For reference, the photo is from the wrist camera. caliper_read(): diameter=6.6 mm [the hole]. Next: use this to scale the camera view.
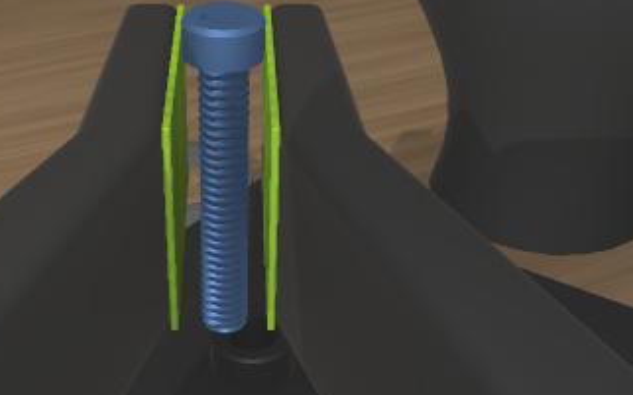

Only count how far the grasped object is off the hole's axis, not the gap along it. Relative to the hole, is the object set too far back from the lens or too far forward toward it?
Too far back from the lens, 2.7 mm.
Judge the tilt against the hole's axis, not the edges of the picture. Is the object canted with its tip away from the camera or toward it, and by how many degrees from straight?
Tip away from the camera, 2°
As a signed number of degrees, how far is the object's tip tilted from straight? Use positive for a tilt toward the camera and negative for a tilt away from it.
-2°
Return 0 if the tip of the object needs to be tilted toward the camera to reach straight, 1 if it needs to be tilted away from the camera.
0
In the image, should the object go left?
No
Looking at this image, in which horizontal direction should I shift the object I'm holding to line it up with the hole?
To the right.
